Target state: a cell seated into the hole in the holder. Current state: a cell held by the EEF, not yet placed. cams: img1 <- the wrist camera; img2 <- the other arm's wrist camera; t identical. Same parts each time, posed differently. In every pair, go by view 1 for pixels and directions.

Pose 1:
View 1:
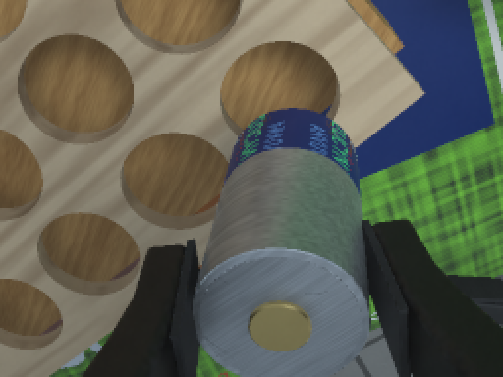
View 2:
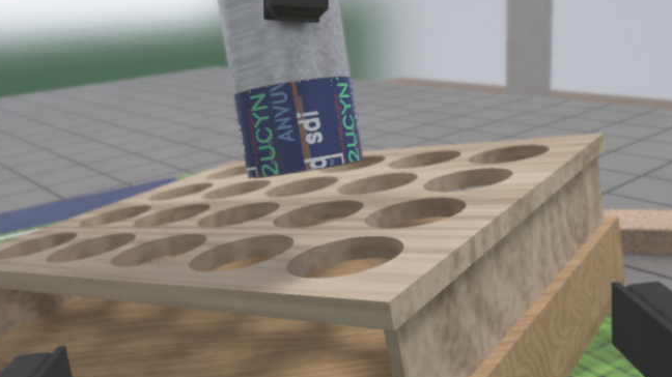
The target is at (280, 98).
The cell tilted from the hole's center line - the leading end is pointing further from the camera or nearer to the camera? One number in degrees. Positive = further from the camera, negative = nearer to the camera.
4.5
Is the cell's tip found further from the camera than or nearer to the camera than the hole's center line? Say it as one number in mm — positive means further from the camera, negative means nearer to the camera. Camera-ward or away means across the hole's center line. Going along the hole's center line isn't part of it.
5.2
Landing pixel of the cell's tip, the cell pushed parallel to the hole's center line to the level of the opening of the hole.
(286, 117)

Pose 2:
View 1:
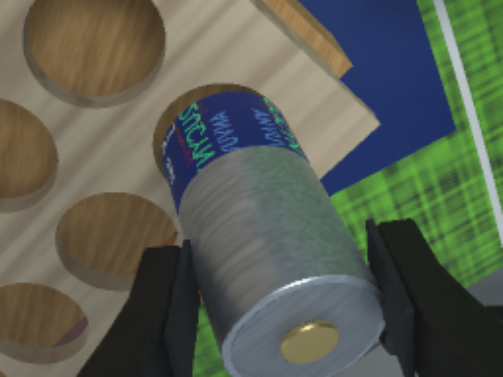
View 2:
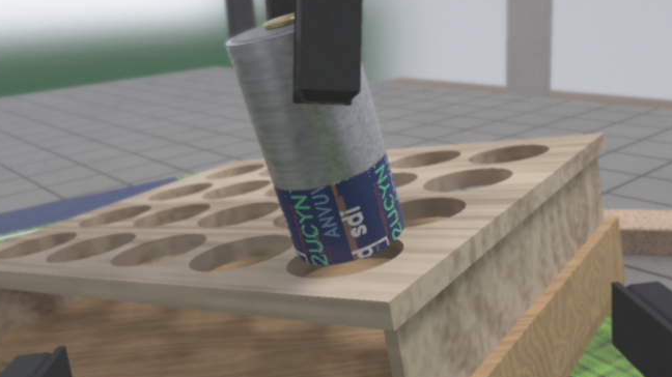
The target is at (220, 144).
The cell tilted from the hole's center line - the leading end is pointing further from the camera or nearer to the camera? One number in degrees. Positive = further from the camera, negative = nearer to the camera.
-7.4
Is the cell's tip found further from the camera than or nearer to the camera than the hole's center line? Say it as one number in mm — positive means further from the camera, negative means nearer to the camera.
-1.8
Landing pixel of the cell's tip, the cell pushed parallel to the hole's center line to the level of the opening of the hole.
(223, 136)

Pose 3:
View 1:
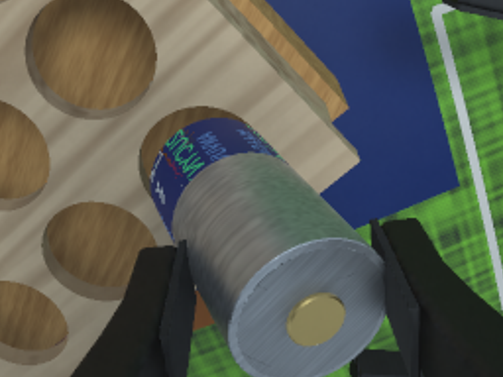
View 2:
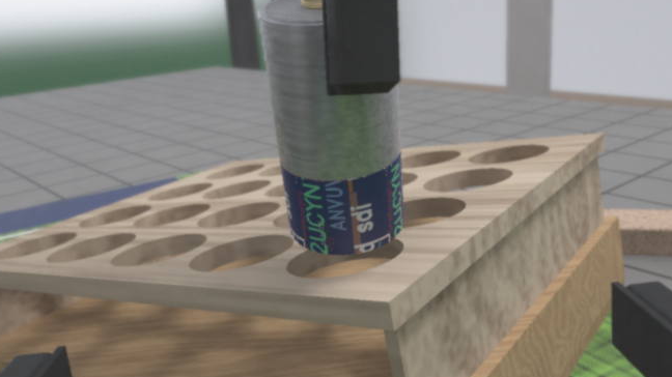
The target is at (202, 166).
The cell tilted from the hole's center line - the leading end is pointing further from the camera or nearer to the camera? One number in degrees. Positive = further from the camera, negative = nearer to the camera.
3.4
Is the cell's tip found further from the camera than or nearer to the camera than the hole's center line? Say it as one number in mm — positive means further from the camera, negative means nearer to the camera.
-1.8
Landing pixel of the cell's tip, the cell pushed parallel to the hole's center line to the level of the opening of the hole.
(213, 159)

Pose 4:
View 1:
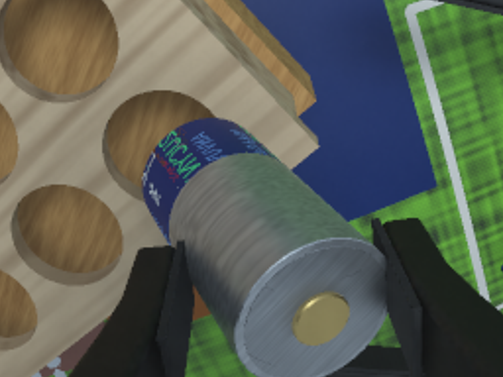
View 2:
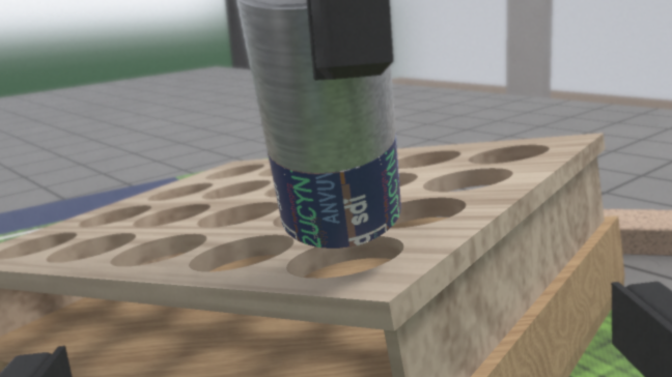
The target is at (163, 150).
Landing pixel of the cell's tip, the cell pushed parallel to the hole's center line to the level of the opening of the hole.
(207, 152)

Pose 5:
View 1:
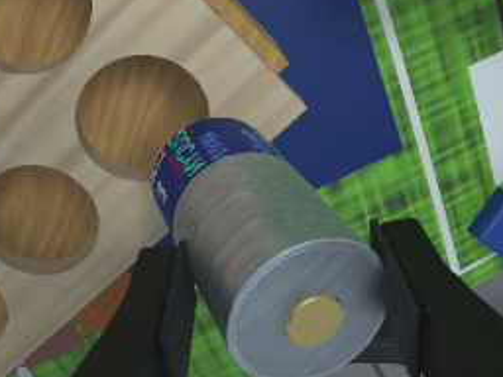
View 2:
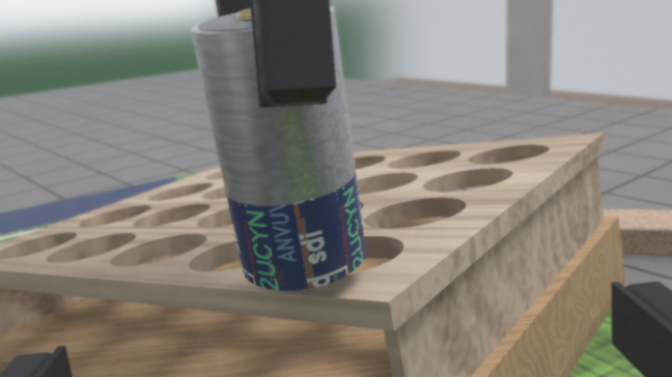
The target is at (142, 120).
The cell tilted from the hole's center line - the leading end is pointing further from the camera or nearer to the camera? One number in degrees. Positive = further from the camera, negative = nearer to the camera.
0.3
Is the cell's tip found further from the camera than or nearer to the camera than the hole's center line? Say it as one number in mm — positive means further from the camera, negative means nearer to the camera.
11.6
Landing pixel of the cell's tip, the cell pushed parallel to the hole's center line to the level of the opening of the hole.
(211, 164)
